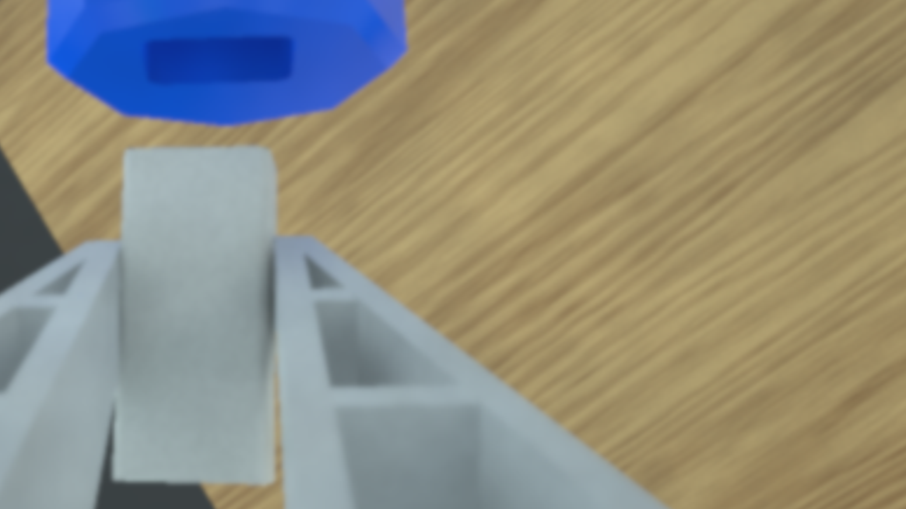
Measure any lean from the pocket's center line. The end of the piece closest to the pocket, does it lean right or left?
It leans right.

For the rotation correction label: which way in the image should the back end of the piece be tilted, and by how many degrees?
Right, 2°

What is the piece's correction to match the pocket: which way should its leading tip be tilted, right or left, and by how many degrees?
Left, 2 degrees

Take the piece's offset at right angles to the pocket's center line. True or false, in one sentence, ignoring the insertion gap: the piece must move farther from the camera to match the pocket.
False, it must not move farther from the camera.

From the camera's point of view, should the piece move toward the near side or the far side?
Toward the near side.

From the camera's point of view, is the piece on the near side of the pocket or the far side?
The far side.

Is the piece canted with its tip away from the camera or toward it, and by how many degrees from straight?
Tip toward the camera, 4°

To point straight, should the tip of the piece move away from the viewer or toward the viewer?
away

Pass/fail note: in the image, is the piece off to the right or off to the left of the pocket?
Off to the left
